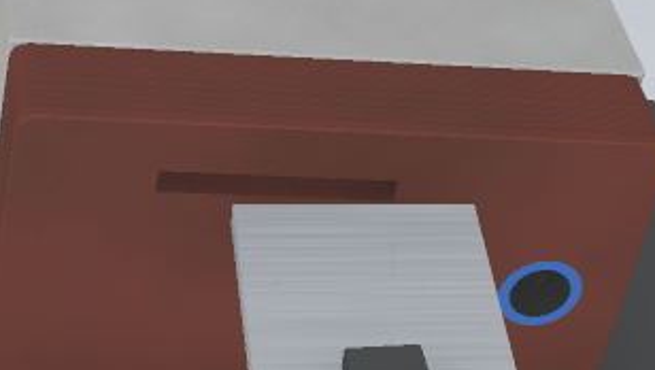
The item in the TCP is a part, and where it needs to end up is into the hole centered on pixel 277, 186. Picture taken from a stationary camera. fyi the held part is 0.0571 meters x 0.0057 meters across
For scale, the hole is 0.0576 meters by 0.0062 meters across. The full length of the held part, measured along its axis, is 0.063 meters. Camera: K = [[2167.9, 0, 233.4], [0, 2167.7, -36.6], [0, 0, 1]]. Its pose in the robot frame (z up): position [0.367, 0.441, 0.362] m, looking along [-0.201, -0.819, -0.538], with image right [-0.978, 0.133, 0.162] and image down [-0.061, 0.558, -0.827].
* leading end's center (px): (352, 212)
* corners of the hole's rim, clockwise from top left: (158, 171), (398, 181), (393, 201), (155, 191)
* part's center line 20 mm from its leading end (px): (363, 272)
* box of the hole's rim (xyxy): [155, 171, 398, 201]
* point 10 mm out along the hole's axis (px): (284, 214)
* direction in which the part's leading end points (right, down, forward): [-0.08, -0.59, 0.80]
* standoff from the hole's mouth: 6.8 mm
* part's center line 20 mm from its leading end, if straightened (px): (368, 270)
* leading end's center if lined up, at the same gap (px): (282, 205)
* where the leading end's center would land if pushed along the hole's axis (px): (347, 193)

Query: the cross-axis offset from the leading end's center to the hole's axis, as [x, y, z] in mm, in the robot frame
[17.3, 0.0, 1.4]

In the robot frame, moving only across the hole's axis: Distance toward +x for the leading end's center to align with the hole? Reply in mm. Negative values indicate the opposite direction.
17.3

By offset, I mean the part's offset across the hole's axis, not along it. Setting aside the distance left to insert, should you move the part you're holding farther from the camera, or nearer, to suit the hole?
Nearer

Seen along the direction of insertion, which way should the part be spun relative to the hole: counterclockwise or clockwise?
It should be spun clockwise.

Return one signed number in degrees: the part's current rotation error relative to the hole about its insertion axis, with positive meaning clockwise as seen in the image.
-5

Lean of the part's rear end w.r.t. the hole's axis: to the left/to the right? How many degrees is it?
3° left

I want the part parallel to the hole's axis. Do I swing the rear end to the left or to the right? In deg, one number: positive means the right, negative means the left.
3

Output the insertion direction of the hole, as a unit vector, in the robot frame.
[0.00, -1.00, 0.00]

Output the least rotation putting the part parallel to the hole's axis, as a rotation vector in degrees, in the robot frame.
[2, 0, 3]

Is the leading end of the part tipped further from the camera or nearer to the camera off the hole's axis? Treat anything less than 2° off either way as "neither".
neither

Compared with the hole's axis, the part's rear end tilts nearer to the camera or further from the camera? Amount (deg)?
1° further
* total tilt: 4°
